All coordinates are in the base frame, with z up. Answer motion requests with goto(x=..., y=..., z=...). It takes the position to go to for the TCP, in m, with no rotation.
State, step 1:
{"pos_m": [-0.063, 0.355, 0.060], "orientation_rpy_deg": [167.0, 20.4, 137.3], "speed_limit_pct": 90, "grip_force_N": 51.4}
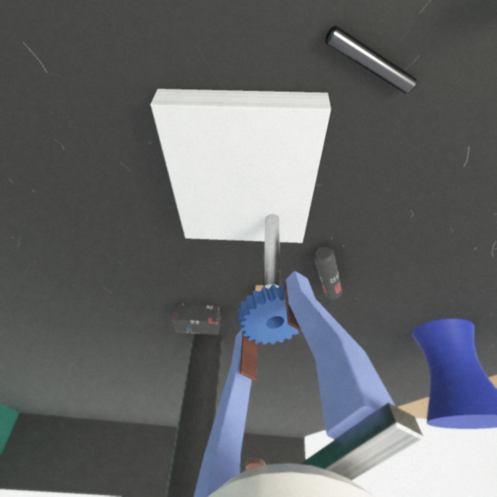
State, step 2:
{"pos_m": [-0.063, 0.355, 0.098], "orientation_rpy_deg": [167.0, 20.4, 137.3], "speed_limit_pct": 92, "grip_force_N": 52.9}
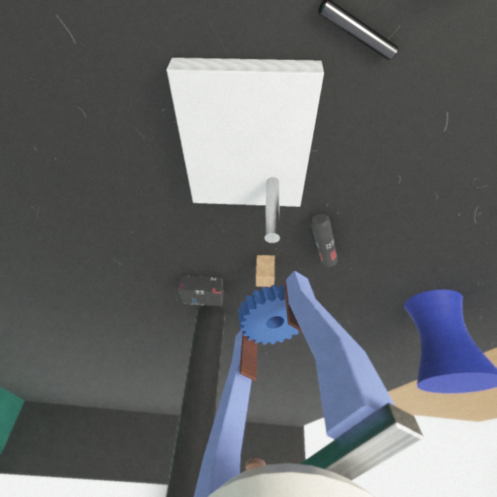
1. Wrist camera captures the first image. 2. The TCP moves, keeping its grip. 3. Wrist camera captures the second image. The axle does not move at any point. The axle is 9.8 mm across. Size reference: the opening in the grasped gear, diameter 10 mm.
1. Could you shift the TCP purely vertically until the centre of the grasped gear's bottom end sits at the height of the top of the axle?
goto(x=-0.063, y=0.355, z=0.048)
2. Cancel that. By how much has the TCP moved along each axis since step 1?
[0.000, 0.000, 0.038]
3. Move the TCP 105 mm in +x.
goto(x=0.042, y=0.355, z=0.098)
